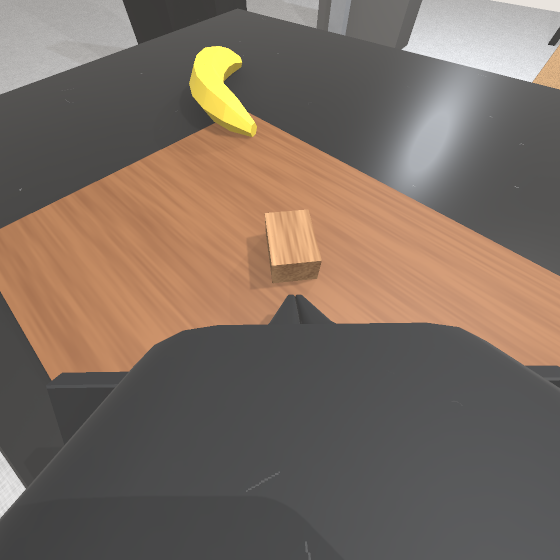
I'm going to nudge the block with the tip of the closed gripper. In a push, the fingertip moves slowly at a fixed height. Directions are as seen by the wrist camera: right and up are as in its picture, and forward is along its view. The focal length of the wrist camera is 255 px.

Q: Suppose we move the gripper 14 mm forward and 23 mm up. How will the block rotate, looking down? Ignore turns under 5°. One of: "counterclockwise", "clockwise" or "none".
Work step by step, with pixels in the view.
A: The push goes from [294, 309] to [293, 267].
In the view, it goes mostly up.
The center of mass is at [290, 245].
The push's line passes through the center of mass.
Pushing up, through the center of mass, slides it with almost no turn.
Answer: none
